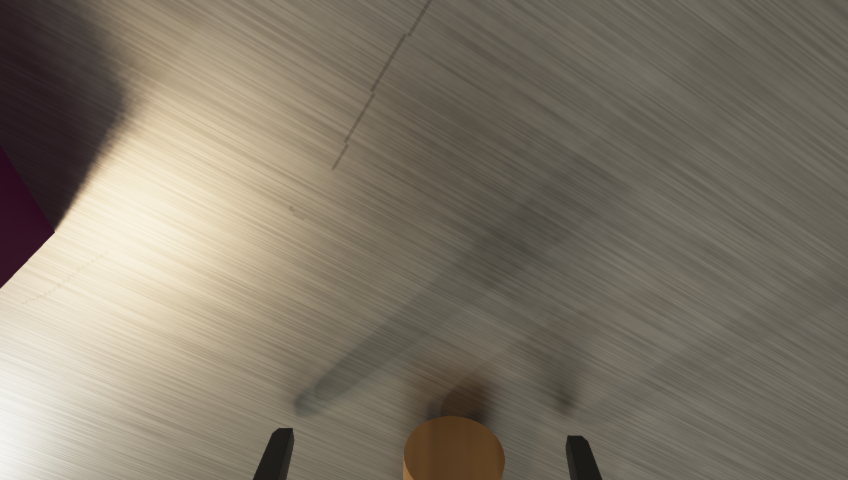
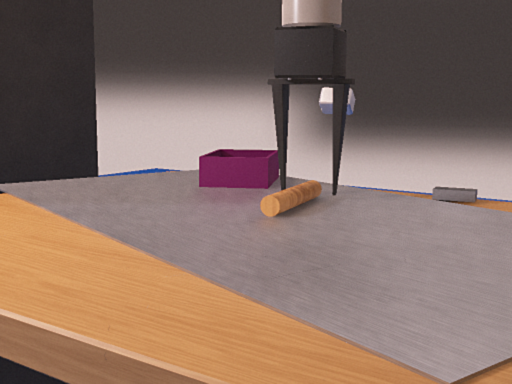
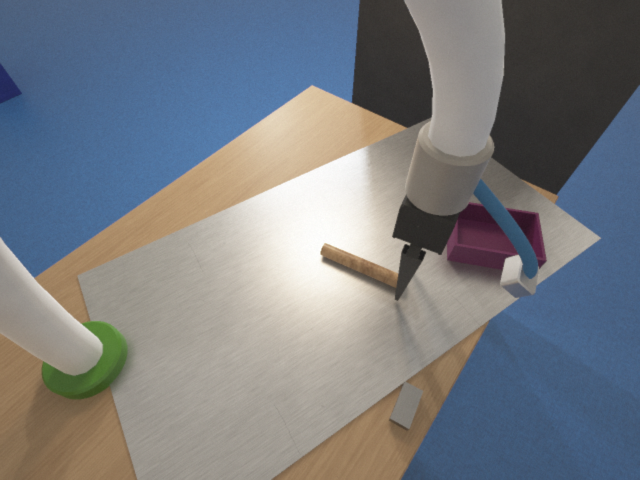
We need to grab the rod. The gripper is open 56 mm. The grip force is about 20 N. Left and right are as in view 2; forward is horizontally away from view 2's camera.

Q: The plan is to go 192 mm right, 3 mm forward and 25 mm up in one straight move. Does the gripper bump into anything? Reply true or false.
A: false
